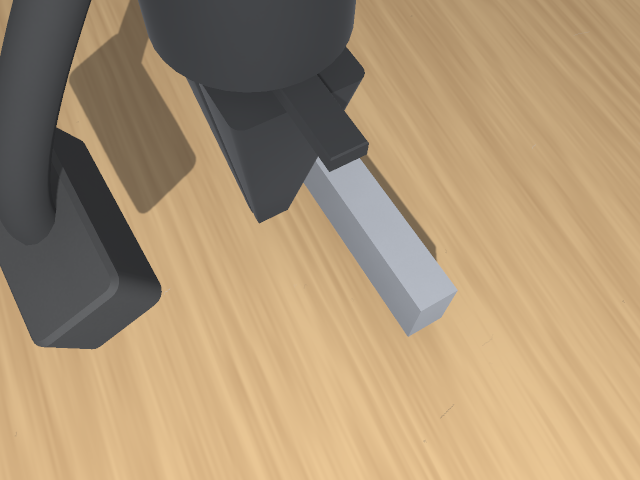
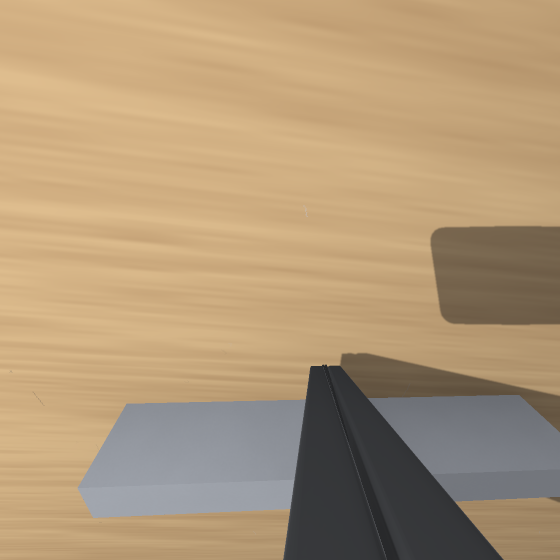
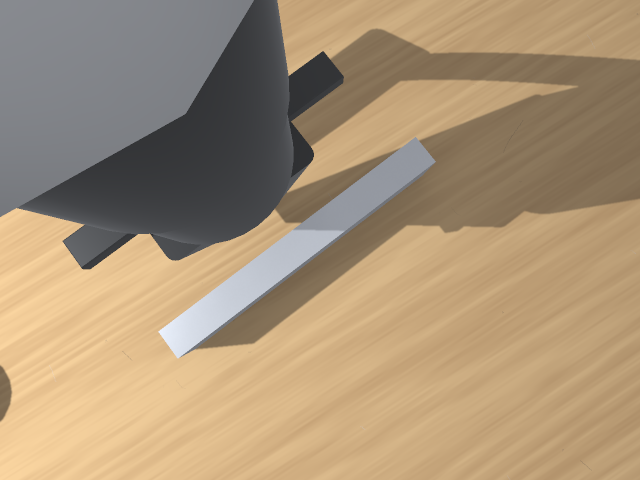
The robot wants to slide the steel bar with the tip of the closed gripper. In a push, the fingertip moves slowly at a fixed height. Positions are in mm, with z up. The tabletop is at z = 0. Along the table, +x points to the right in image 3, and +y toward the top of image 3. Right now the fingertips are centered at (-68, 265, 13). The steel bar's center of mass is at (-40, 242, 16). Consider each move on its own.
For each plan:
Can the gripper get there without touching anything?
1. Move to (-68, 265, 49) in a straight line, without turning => Yes.
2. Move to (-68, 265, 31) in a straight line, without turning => Yes.
